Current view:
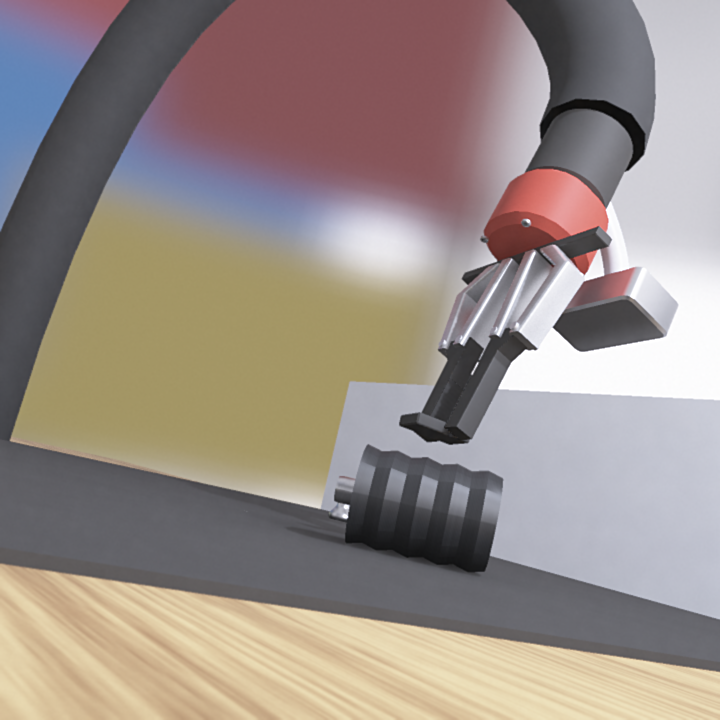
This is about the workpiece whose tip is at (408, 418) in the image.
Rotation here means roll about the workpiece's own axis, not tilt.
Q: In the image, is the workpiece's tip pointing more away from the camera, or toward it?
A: Toward
